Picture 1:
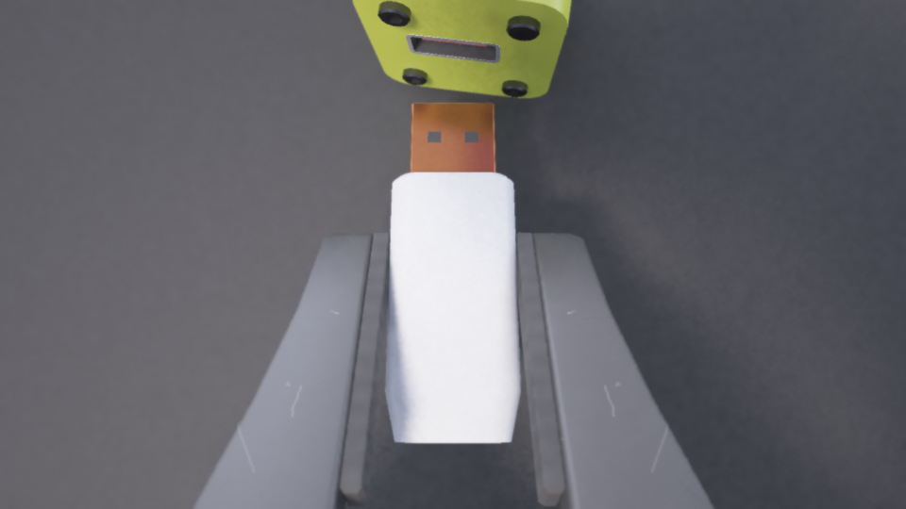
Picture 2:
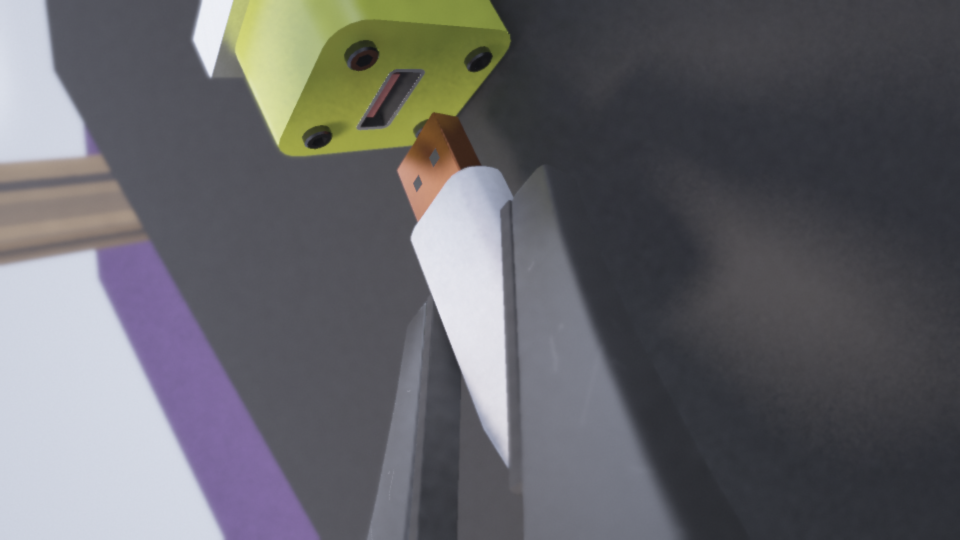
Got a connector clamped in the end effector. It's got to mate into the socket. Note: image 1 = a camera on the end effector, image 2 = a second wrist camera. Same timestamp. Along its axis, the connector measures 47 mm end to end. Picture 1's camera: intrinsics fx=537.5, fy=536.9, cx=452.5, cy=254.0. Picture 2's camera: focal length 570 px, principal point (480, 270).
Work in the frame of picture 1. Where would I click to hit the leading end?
(452, 110)

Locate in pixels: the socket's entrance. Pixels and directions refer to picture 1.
(453, 49)

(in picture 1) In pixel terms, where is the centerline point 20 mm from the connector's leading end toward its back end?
(452, 237)

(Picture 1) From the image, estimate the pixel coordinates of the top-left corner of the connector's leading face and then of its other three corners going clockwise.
(411, 102), (494, 102), (492, 118), (413, 118)

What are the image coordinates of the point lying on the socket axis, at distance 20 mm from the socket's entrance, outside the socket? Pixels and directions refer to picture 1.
(433, 181)

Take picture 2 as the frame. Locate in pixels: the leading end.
(426, 143)

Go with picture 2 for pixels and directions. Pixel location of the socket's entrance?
(389, 100)

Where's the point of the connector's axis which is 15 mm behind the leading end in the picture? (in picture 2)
(461, 223)

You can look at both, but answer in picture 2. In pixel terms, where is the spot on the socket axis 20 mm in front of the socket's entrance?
(448, 214)

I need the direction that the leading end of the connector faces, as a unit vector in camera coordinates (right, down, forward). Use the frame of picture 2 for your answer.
[-0.36, -0.82, 0.44]

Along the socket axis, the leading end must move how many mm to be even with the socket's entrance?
9 mm

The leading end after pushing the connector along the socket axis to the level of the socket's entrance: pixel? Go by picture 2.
(401, 95)

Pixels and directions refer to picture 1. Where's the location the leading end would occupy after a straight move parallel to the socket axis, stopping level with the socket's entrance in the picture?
(461, 54)

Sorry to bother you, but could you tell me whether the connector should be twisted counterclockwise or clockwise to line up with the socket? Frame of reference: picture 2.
Counterclockwise

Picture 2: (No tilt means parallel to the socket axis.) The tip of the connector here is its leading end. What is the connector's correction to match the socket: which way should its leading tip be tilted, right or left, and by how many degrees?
Left, 3 degrees

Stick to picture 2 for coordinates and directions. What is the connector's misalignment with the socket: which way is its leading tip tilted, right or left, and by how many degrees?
Right, 3 degrees

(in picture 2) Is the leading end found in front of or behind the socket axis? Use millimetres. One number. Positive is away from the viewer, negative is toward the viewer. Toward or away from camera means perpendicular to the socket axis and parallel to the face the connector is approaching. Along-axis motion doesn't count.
0

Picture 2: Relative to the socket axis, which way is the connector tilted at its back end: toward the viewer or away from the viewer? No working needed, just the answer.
Toward

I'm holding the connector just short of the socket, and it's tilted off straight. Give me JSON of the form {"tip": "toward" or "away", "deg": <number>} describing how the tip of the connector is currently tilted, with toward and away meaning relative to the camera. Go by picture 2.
{"tip": "away", "deg": 15}

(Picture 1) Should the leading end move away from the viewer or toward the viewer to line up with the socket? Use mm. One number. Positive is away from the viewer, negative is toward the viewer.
-2
